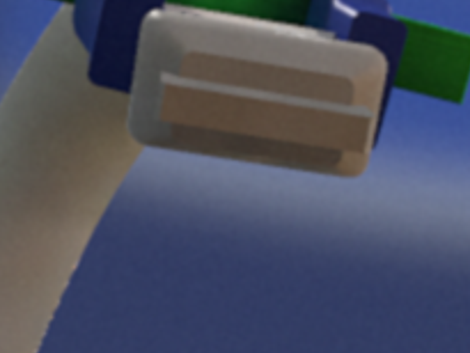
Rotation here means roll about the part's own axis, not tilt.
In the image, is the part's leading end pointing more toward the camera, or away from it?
Toward
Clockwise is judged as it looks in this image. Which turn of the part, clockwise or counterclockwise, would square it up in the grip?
Clockwise
